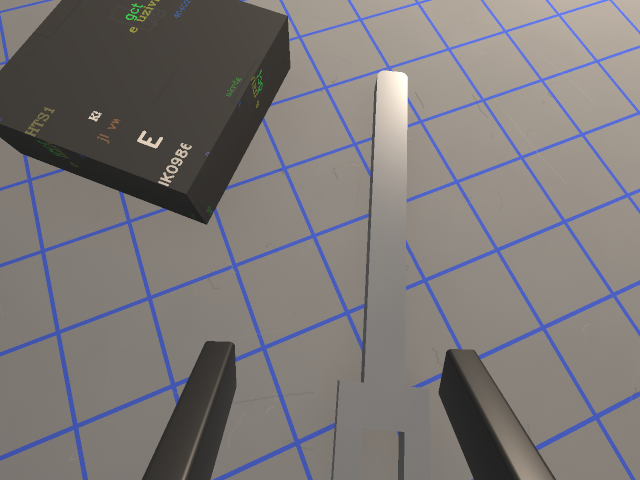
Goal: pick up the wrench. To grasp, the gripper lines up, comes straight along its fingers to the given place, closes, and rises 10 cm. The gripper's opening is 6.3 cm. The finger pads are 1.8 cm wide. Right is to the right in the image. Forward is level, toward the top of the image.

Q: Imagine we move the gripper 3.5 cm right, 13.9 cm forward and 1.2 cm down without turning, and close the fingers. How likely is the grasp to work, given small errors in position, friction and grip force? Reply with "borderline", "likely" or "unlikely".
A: unlikely
